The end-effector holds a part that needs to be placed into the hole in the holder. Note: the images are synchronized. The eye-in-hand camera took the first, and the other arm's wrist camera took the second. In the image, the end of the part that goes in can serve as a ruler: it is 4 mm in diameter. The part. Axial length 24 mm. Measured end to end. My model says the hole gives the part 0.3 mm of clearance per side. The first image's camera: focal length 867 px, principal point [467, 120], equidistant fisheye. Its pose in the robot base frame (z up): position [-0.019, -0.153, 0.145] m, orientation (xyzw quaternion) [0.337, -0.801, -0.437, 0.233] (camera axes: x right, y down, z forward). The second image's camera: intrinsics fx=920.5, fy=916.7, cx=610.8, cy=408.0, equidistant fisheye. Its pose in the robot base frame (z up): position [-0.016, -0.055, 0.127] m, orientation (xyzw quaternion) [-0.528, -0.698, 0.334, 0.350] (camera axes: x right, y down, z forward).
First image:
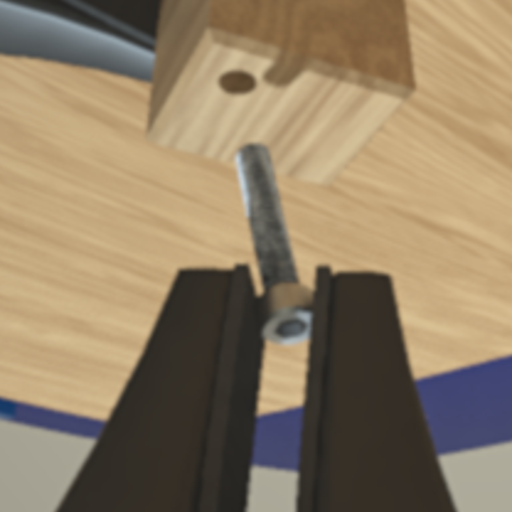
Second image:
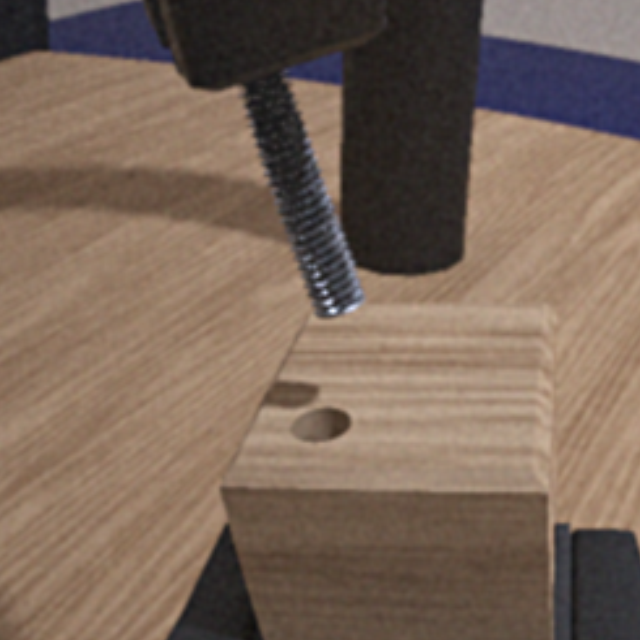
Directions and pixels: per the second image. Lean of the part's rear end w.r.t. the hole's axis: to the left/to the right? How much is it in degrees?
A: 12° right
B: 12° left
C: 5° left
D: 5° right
B

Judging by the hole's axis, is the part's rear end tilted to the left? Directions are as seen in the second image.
yes

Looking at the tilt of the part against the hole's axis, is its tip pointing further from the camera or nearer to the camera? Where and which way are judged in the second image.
nearer

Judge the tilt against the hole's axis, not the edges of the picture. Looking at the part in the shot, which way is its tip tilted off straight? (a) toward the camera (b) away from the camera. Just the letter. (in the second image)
a

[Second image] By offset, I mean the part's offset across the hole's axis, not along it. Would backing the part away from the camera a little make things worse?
Yes

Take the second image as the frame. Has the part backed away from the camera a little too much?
Yes

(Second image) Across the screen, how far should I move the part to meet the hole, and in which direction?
2.7 mm to the left

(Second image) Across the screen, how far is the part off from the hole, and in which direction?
2.7 mm to the right
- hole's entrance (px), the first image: [237, 82]
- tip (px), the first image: [252, 154]
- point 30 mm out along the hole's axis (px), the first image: [234, 322]
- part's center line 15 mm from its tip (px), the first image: [274, 254]
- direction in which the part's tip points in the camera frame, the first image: [-0.32, -0.66, 0.69]
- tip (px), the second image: [341, 308]
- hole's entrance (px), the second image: [321, 424]
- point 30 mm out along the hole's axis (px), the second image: [268, 7]
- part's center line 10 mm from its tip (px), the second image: [294, 177]
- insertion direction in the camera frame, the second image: [-0.03, 0.84, 0.54]
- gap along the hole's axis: 8.1 mm
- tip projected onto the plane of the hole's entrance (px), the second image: [354, 403]
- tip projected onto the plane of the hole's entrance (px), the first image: [253, 98]

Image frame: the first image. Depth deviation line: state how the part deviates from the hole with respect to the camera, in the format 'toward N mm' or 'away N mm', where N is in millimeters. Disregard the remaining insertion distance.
away 2.9 mm
